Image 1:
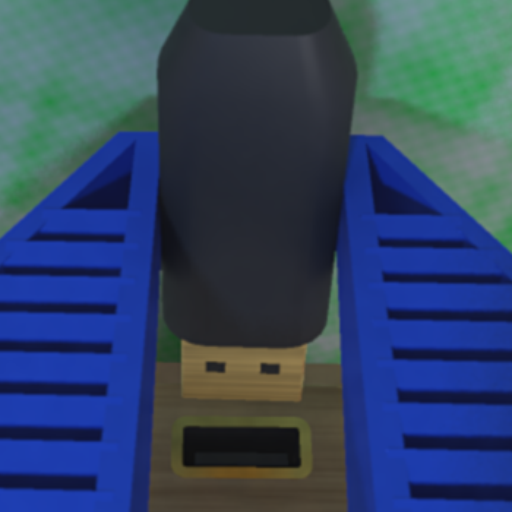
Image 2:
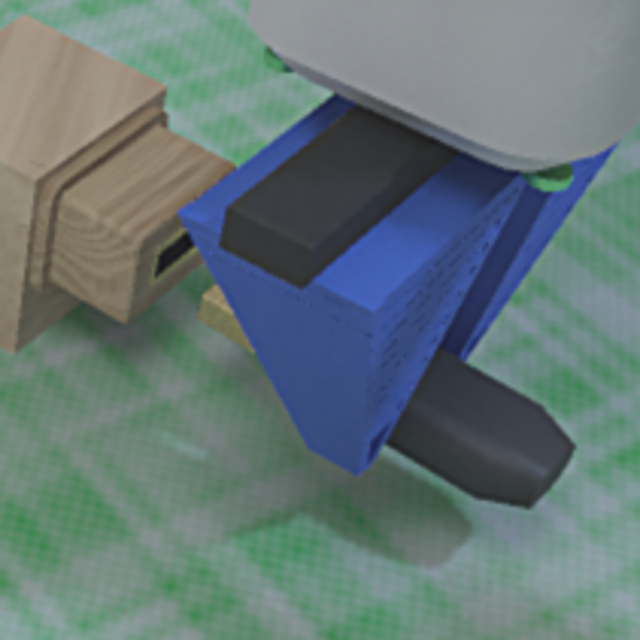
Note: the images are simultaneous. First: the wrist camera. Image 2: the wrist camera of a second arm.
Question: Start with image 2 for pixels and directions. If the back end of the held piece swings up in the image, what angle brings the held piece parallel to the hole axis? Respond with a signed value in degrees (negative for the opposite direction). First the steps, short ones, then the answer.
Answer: Tip at (224, 286)
30 mm back along its center line: (418, 399)
If it were straight, that would be at (420, 395)
The difference has a component of 4.6 px down in the image
At about 7.94 px/mm, that's 4.6 / 7.94 = 0.6 mm
Its back end leans asin(0.6 / 30) = 1° that way, so its tip points up in the image
So: 1

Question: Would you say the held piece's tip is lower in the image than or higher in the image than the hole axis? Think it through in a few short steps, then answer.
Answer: Tip at (224, 286), hole at (182, 245)
Gap along the axis ≈ 7.3 mm
Pushed straight in, it lands at (179, 262)
Its miss has a component of 16.4 px down in the image
Scale that way ≈ 7.44 px/mm
Offset = 16.4 / 7.44 = 2.2 mm
So: Lower

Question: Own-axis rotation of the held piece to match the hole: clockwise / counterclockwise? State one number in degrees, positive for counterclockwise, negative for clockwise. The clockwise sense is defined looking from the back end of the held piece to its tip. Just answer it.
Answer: 1

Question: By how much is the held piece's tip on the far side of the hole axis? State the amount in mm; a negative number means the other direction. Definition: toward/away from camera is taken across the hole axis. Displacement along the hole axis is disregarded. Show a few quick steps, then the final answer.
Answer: Image 2: tip at (224, 286), hole at (182, 245)
Image 1: tip at (241, 381), hole at (241, 447)
Let g be the gap along the axis, d the offset away from image 2's camera, and s the offset downward in image 2
s ≈ 2.2 mm
In image 2 it looks 7.6 mm out along the axis: 0.93 g + 0.37 d = 7.6
In image 1 it looks -0.3 mm across the axis (right is positive): -0.77 d + 0.64 s = -0.3
Solving: g = 7.3 mm, d = 2.2 mm
So: 2.2

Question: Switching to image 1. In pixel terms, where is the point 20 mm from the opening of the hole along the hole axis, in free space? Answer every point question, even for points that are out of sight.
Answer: (245, 334)

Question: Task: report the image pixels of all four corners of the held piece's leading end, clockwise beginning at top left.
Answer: (183, 361), (299, 364), (301, 402), (181, 399)

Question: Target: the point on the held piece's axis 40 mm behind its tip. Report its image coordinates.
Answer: (255, 93)

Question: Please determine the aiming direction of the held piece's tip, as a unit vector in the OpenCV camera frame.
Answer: [0.00, 0.74, 0.67]

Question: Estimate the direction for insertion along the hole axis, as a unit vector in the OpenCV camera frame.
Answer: [0.01, 0.73, 0.69]

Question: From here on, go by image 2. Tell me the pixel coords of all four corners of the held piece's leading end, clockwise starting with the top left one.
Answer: (201, 294), (252, 254), (245, 279), (195, 319)

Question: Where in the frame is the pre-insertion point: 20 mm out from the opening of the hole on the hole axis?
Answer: (308, 314)

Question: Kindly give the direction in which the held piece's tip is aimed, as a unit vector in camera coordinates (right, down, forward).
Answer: [-0.74, -0.50, 0.46]

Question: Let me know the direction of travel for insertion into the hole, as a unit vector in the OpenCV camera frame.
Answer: [-0.74, -0.48, 0.47]

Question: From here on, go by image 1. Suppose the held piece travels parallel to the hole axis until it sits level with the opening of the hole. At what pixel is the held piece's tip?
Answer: (239, 420)
